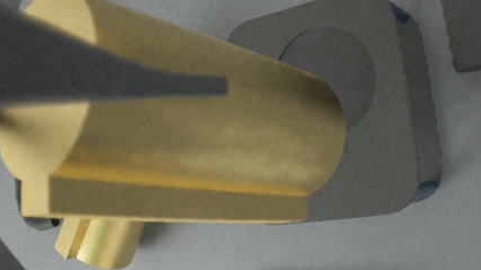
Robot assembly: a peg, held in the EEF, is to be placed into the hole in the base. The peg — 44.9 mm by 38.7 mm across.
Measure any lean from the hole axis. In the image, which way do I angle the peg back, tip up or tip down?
Tip up
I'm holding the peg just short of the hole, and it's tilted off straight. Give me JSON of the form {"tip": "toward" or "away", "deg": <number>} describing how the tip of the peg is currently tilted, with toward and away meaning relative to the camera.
{"tip": "toward", "deg": 8}
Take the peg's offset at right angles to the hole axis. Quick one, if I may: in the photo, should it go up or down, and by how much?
Up, 18.0 mm
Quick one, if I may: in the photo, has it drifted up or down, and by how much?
Down, 18.0 mm
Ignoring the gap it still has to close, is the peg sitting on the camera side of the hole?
Yes
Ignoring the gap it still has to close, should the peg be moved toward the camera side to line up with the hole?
No
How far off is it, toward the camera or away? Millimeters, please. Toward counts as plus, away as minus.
+5.8 mm
